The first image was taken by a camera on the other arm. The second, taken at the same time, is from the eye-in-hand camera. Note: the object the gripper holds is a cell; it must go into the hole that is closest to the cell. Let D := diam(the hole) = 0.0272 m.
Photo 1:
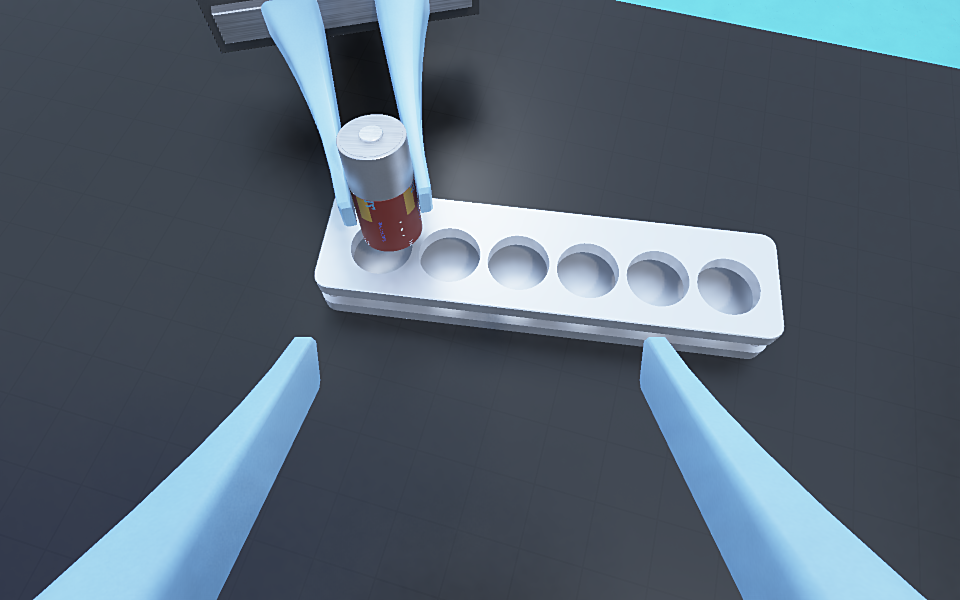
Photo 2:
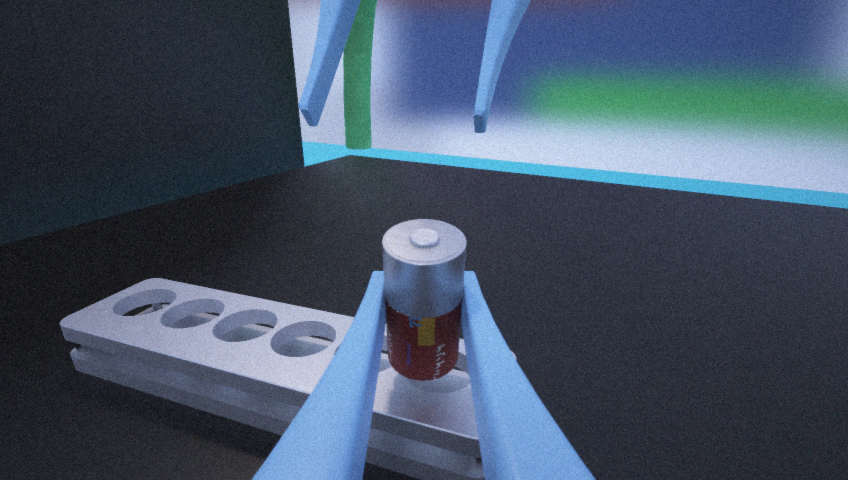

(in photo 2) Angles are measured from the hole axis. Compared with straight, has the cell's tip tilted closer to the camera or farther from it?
Farther from the camera.
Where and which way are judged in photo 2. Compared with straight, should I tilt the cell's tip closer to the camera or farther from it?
Closer to the camera.
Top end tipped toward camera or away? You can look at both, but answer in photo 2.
toward
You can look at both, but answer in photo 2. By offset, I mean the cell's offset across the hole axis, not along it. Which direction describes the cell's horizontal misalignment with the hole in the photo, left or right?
Left
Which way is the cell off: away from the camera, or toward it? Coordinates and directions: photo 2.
toward
